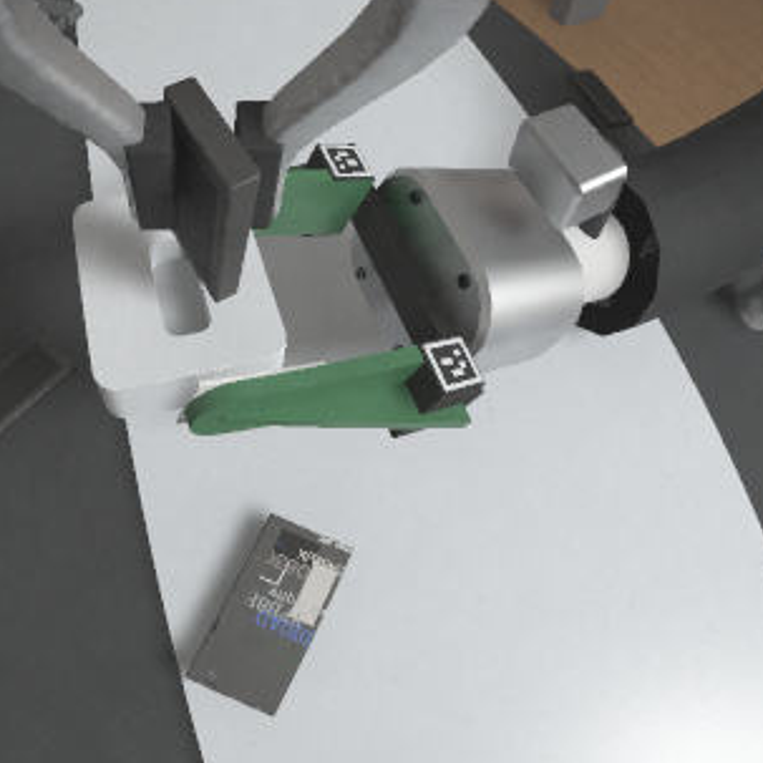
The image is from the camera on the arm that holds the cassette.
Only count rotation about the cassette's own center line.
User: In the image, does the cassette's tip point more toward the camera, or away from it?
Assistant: away
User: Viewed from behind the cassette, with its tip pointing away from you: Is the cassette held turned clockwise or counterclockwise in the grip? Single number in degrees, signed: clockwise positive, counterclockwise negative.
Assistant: -28
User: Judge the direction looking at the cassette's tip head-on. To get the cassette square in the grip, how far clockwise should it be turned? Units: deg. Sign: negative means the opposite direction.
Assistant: -28
